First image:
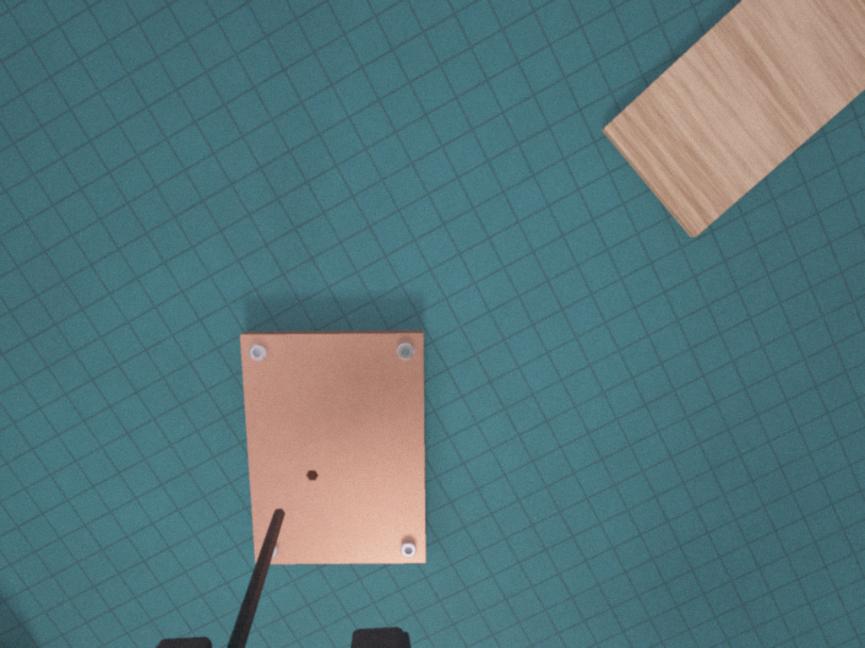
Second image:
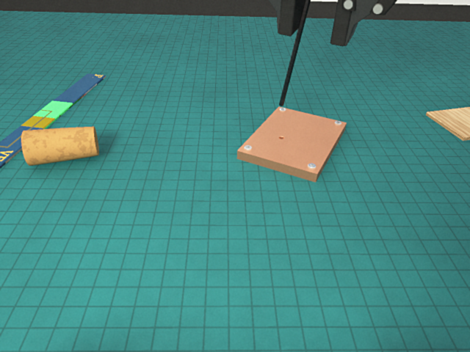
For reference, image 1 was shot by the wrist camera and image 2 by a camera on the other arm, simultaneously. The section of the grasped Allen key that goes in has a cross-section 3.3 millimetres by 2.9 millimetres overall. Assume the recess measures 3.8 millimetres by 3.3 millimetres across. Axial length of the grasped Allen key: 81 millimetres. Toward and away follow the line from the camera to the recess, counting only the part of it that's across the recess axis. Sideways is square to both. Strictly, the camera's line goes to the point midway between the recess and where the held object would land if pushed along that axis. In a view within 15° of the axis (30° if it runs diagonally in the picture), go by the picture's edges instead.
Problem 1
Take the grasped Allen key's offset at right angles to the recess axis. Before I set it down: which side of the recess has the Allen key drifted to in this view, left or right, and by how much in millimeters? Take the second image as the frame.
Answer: Left, 2.7 millimeters

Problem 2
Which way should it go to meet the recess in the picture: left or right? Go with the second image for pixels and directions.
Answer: Right

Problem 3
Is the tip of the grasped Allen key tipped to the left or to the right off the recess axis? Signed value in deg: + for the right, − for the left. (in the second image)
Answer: -7

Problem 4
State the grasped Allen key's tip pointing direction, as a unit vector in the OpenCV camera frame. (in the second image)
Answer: [-0.15, 0.76, 0.63]

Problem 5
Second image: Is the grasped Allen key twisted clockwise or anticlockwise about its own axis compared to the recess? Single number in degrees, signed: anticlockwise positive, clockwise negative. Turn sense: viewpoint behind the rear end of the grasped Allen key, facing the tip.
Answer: 1

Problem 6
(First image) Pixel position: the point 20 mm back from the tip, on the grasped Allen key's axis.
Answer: (265, 557)

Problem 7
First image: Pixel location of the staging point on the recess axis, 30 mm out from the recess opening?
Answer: (285, 526)

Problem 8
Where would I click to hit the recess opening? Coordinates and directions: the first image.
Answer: (312, 475)

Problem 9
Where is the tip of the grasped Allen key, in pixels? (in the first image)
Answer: (279, 513)

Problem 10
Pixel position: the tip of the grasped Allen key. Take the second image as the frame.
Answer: (281, 105)

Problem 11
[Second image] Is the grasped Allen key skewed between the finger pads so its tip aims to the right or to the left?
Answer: left

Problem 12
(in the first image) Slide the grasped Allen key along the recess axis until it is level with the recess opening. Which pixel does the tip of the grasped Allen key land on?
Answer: (302, 473)

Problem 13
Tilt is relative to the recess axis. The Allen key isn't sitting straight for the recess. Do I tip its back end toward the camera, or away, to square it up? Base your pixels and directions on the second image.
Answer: Away

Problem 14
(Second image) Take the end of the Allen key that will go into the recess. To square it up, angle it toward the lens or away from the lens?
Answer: Toward the lens

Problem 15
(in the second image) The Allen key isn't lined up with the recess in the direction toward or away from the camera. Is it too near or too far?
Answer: Too far

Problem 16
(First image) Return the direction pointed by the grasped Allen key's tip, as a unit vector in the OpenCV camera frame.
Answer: [-0.13, -0.14, 0.98]

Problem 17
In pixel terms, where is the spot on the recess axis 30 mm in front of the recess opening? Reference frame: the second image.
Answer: (285, 99)

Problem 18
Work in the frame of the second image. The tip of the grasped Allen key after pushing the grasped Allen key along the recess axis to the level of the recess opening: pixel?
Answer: (277, 136)

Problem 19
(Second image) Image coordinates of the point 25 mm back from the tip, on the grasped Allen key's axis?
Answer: (289, 71)

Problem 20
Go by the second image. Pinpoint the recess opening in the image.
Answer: (281, 137)
